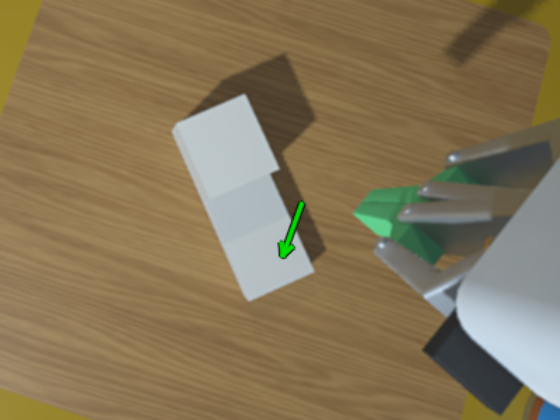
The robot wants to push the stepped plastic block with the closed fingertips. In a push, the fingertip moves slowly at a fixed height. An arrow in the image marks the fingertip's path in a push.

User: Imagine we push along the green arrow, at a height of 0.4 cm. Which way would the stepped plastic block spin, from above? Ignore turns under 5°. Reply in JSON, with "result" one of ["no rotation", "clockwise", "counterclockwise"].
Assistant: {"result": "clockwise"}
